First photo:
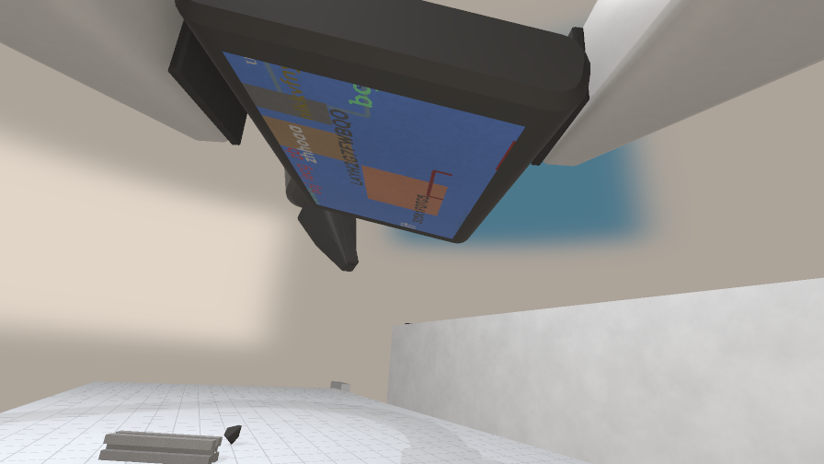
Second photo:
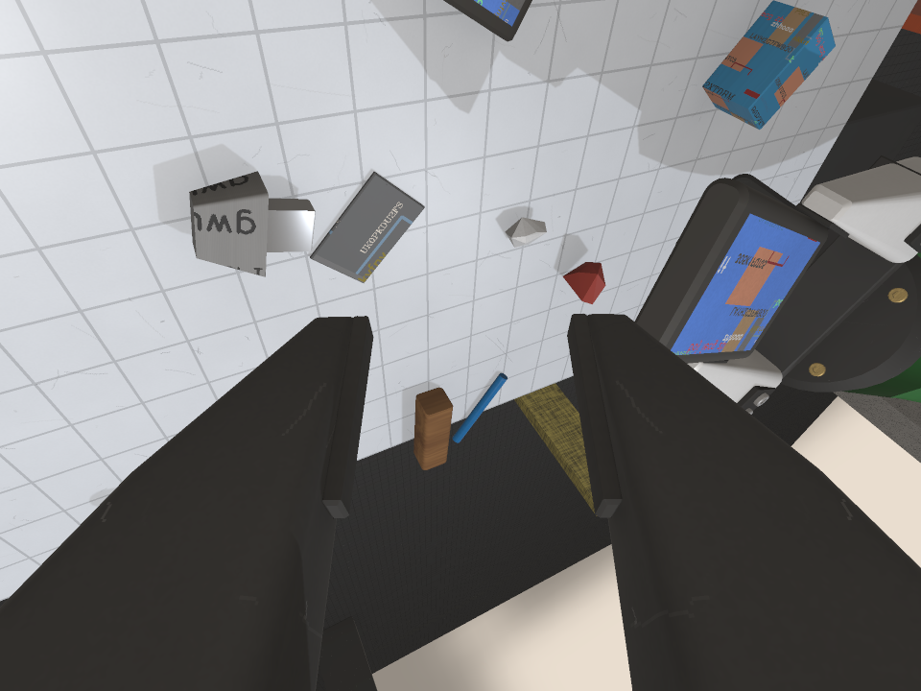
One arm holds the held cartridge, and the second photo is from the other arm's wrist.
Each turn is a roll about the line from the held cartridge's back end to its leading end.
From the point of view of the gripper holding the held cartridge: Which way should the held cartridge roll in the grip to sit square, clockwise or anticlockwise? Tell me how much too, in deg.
10.3° anticlockwise
